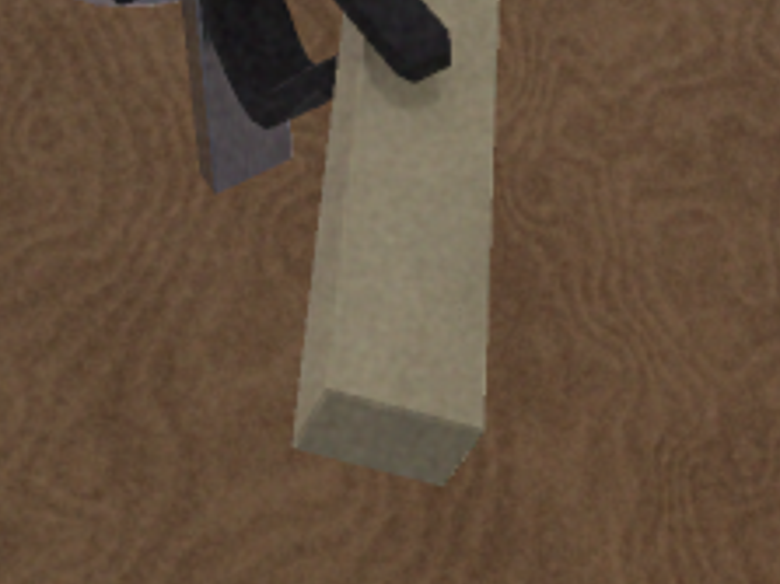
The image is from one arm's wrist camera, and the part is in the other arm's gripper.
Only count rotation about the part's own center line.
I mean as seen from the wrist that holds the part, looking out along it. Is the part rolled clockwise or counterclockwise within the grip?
counterclockwise
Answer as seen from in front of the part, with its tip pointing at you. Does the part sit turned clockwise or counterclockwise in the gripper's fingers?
clockwise
